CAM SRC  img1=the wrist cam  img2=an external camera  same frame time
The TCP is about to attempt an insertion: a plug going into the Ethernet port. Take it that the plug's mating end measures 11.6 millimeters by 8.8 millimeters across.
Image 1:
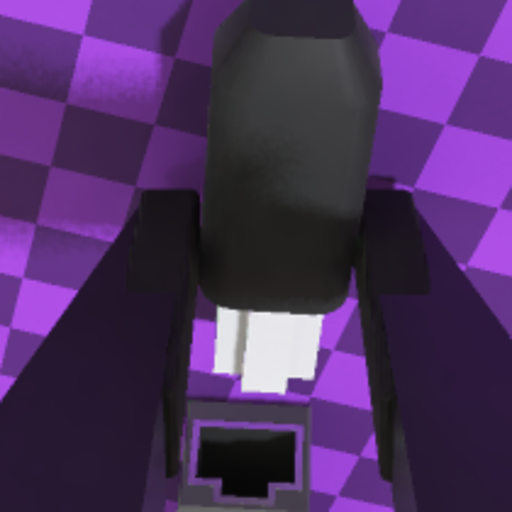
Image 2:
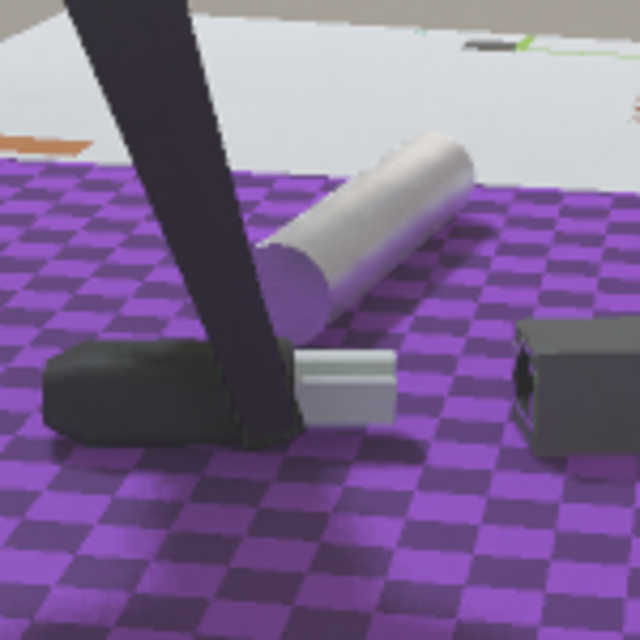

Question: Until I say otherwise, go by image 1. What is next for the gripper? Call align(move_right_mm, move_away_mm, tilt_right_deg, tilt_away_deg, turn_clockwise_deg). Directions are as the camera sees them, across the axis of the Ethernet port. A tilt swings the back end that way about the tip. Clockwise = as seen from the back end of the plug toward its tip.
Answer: align(-2.4, -0.8, -5, 0, 2)
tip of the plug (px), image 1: (263, 353)
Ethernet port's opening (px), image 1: (246, 454)
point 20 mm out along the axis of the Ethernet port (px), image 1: (243, 352)
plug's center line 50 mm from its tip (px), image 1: (301, 19)
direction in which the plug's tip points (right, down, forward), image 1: [-0.04, 0.83, 0.56]
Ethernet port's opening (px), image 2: (523, 386)
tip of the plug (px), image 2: (394, 391)
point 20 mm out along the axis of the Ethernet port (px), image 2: (388, 390)
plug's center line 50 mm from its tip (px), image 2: (51, 392)
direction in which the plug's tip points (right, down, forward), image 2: [1.00, 0.00, 0.04]
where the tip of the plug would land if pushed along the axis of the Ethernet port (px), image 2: (520, 387)
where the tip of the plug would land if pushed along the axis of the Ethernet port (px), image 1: (264, 448)
